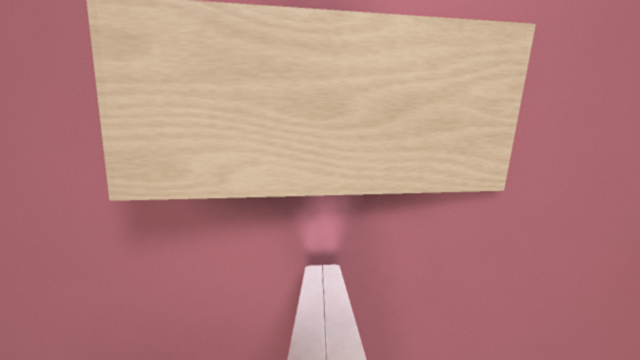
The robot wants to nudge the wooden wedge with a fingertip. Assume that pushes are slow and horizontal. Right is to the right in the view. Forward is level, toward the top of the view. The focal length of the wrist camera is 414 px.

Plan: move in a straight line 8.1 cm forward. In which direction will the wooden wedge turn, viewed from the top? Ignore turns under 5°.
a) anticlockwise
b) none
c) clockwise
a

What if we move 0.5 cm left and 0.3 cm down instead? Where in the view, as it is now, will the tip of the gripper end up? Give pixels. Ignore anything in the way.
[307, 267]

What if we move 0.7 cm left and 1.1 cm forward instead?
[299, 240]

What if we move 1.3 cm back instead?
[322, 305]
